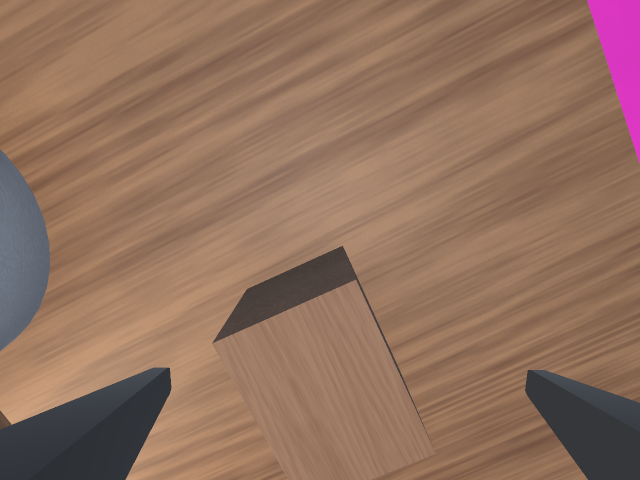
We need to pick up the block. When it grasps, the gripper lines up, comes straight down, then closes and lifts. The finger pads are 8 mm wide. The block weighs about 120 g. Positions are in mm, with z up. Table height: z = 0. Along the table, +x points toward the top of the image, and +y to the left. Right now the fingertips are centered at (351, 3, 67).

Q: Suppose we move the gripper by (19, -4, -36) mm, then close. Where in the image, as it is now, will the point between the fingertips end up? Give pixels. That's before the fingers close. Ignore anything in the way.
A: (350, 278)

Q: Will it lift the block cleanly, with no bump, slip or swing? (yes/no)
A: no

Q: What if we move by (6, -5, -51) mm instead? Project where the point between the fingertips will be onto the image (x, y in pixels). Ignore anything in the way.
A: (349, 298)

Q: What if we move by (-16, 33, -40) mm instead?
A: (259, 356)
